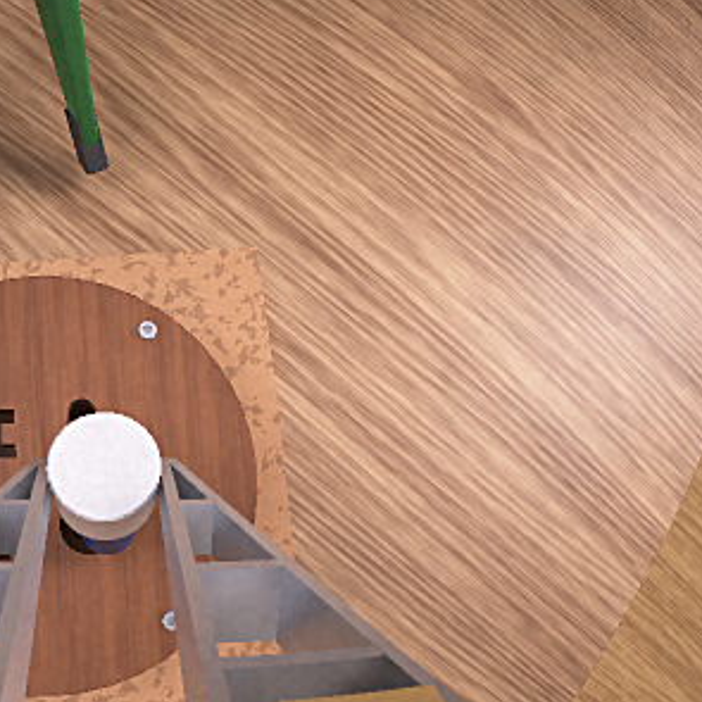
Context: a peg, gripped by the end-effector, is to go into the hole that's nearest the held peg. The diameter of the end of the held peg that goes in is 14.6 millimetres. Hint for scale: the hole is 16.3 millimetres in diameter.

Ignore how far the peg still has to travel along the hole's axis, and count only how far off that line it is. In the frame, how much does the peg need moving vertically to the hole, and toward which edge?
1 mm, toward the top edge

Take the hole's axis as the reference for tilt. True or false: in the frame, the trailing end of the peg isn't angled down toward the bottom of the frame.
True

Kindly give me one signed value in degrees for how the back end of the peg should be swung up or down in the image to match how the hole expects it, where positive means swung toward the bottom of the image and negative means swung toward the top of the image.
+10°

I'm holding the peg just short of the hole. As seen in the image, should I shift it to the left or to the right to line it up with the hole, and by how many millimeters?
To the left, 5 mm

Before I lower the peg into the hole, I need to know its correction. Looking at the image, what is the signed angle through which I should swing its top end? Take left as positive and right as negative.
-2°

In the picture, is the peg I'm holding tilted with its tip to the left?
No

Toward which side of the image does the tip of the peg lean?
Right
